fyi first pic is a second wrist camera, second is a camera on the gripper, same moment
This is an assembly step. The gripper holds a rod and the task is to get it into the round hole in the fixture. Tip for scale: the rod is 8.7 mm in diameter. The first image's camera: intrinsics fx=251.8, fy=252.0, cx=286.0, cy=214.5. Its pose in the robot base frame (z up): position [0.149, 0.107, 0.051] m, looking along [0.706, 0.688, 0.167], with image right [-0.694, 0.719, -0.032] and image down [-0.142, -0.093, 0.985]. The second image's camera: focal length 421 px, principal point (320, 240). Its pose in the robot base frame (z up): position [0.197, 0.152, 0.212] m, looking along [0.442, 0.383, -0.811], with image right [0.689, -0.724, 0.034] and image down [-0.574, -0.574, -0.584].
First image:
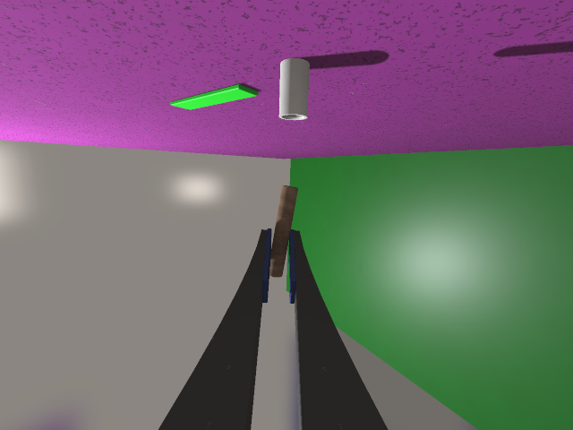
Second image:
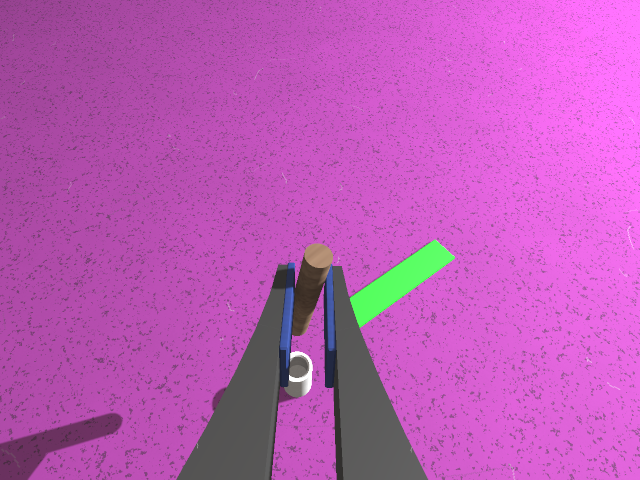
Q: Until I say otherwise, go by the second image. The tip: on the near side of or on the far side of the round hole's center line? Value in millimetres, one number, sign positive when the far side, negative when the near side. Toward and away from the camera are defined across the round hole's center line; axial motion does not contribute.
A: +4
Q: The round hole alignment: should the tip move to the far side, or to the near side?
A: near side
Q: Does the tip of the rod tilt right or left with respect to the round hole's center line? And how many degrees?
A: 8° left
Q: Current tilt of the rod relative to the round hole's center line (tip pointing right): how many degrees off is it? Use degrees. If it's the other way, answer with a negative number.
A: -8
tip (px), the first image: (290, 186)
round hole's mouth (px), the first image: (293, 117)
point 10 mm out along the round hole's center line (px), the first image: (292, 138)
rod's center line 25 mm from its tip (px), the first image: (282, 231)
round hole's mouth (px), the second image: (296, 366)
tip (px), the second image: (296, 325)
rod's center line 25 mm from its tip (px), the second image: (306, 295)
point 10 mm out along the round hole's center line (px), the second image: (296, 358)
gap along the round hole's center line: 34 mm
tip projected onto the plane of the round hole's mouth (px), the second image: (297, 357)
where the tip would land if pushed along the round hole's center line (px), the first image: (292, 119)
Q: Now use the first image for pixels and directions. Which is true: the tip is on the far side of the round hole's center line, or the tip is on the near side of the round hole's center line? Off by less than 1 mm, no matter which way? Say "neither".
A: far side
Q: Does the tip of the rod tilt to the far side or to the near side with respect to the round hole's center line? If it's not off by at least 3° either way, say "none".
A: none
